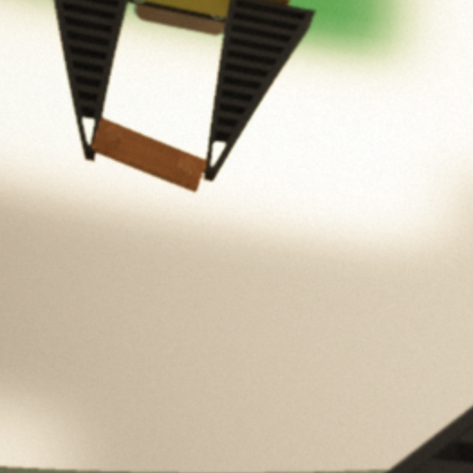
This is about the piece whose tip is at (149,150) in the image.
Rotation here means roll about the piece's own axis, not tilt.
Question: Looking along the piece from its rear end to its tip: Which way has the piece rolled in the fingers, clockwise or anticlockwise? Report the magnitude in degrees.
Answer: anticlockwise, 11°
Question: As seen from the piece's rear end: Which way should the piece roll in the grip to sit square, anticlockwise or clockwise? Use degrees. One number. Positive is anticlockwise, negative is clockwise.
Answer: -11
